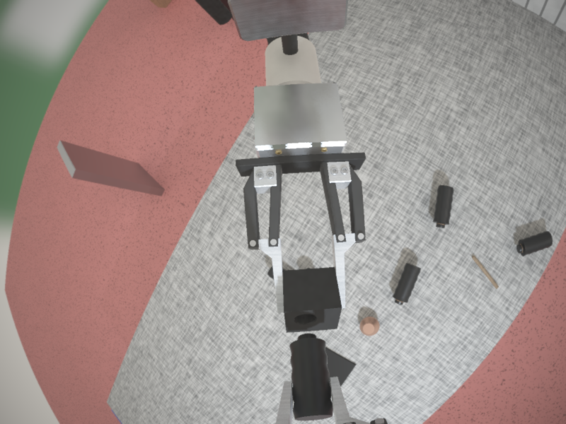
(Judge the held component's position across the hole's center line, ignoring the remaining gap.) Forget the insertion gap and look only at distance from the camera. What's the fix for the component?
Move it toward the camera.
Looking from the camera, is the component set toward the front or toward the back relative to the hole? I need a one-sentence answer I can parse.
It is set toward the back.
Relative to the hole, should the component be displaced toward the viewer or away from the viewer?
Toward the viewer
